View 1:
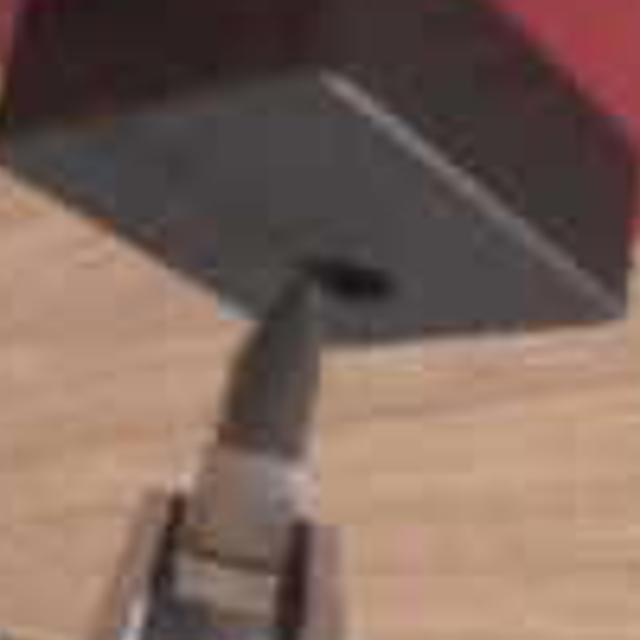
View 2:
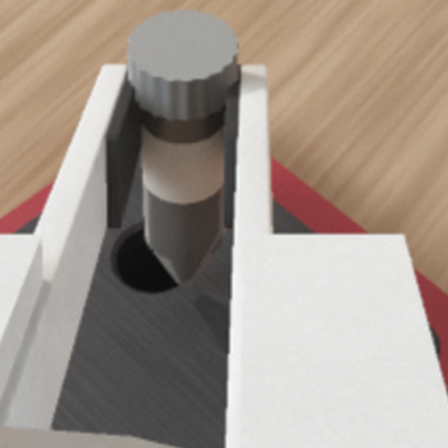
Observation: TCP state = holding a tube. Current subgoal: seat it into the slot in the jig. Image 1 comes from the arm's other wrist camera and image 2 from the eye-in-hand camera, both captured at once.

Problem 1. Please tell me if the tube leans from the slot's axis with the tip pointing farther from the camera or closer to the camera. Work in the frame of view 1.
closer
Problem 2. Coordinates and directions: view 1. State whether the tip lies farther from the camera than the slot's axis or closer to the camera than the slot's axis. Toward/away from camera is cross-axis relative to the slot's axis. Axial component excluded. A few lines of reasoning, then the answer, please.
View 1: tip at [300, 276], slot at [340, 283]
View 2: tip at [185, 278], slot at [155, 255]
Let g be the gap along the axis, d the offset away from view 1's camera, and s the offset to the right in view 1
s ≈ -4.7 mm
In view 1 it looks 0.1 mm out along the axis: 0.93 g + 0.37 d = 0.1
In view 2 it looks -3.7 mm out along the axis: 0.59 g + 0.81 d + 0.08 s = -3.7
Solving: g = 2.5 mm, d = -5.9 mm
Final answer: closer
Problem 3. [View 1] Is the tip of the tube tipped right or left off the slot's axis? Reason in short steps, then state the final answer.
Tip at [300, 276]
30 mm back along its center line: [239, 531]
If it were straight, that would be at [247, 529]
The difference has a component of 7.3 px left
At about 9.18 px/mm, that's 7.3 / 9.18 = 0.8 mm
Its tail end leans asin(0.8 / 30) = 2° that way, so its tip points right
Final answer: right
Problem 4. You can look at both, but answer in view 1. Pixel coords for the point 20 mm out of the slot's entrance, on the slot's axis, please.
[308, 442]
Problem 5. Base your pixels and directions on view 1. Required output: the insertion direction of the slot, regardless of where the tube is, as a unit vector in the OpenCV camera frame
[0.19, -0.92, 0.34]
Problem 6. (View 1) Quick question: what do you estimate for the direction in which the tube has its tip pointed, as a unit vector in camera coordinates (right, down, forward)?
[0.22, -0.94, 0.26]
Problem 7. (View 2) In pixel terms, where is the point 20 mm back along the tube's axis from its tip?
[184, 183]
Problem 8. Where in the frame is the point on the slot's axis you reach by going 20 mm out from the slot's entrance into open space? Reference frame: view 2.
[148, 171]
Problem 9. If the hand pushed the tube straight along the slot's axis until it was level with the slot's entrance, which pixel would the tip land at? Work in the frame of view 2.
[186, 288]
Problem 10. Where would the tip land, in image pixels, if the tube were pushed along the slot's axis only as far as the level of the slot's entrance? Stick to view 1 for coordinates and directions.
[304, 256]
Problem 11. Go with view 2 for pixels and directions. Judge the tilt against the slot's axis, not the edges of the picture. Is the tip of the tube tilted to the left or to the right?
The tip is tilted to the left.
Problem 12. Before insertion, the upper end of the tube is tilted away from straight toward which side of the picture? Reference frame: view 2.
Right
